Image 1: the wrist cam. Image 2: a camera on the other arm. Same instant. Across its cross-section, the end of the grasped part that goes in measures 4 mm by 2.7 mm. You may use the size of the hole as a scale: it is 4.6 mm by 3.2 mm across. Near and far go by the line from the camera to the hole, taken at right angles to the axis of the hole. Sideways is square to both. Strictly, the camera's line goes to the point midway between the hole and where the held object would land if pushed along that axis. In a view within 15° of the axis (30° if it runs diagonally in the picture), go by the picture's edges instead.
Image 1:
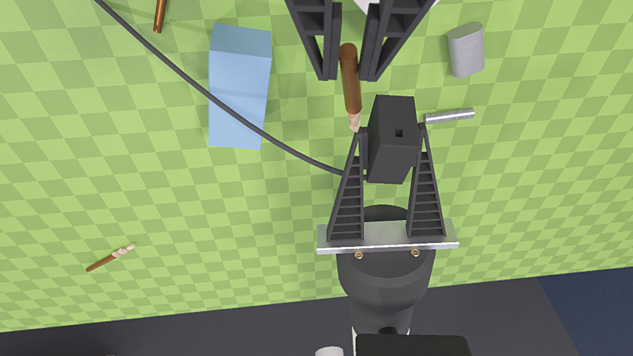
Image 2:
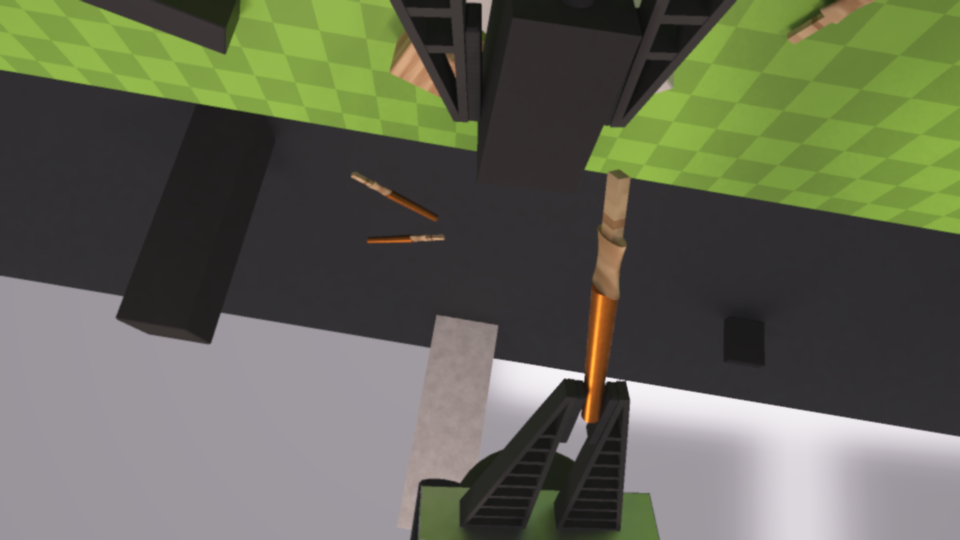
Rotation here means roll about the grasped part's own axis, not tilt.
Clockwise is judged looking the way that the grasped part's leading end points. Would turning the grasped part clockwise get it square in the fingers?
no
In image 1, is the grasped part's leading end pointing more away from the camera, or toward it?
away
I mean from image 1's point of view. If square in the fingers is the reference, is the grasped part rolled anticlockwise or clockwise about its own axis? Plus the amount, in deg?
clockwise, 19.3 degrees
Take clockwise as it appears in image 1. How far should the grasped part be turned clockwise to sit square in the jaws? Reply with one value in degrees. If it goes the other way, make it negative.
-19.3
